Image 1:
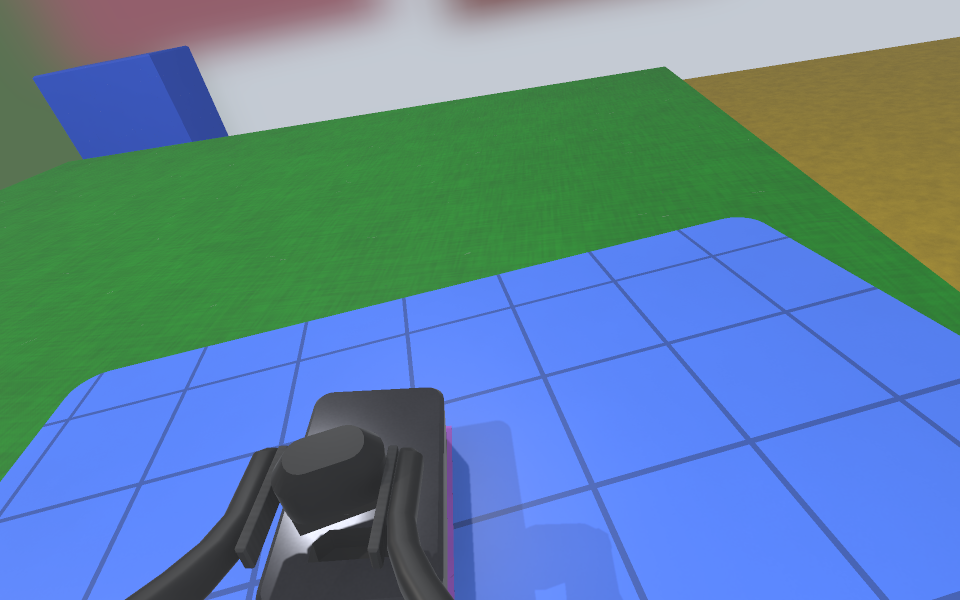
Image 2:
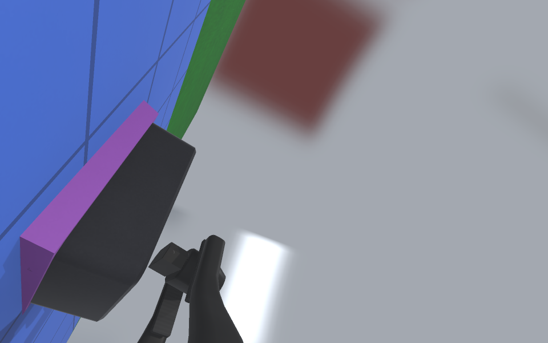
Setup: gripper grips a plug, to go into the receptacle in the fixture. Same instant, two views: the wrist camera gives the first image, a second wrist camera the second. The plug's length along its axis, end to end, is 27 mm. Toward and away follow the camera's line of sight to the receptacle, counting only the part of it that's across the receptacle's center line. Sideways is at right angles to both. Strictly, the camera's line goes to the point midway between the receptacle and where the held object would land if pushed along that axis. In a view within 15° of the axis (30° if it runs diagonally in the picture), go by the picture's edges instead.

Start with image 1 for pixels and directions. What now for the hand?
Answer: Tilt the plug's rear end 3° to the right and 8° further from the camera, pivoting on its leading end. Twist it 18° clockwise, as seen from its rear end. Shift the plug 0.9 mm to the right and 7.6 mm nearer to the camera. Then guide it straight in.
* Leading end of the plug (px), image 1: (345, 505)
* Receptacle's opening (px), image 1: (359, 543)
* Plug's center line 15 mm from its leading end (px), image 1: (334, 476)
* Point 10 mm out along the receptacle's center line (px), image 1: (353, 519)
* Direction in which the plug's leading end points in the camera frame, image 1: [-0.01, 0.75, 0.66]
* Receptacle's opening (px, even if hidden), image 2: (134, 267)
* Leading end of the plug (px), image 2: (160, 254)
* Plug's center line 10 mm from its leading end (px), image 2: (181, 266)
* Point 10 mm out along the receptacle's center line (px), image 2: (159, 276)
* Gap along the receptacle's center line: 6.3 mm
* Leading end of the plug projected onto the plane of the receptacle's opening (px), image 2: (145, 248)
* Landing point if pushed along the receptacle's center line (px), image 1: (349, 519)
